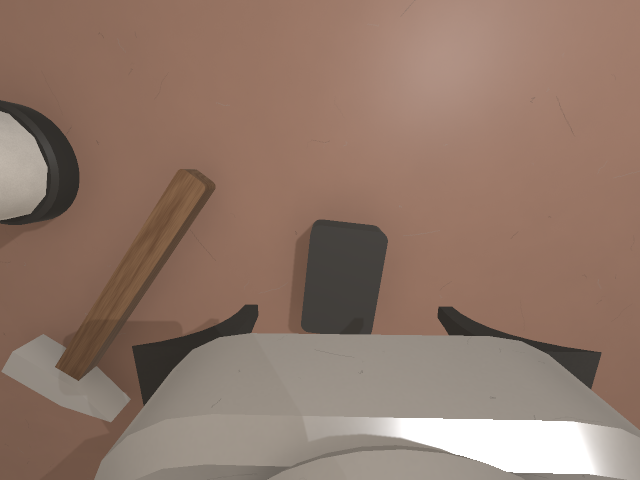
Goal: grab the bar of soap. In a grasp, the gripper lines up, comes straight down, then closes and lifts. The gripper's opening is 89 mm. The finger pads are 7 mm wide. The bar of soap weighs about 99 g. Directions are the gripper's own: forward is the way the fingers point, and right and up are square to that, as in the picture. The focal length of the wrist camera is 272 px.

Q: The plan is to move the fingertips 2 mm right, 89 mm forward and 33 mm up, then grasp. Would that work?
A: No.

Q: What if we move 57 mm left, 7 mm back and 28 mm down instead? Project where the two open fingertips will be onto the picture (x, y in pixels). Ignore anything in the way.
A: (145, 365) and (321, 368)

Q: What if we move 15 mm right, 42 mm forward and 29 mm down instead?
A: (297, 318) and (430, 319)
